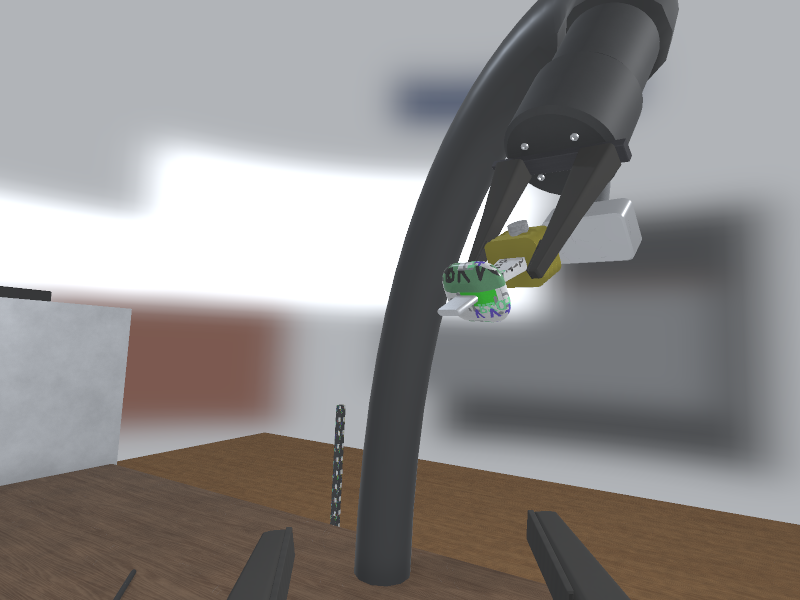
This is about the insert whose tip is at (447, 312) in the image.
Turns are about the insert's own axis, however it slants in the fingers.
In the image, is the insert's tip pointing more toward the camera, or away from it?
Toward
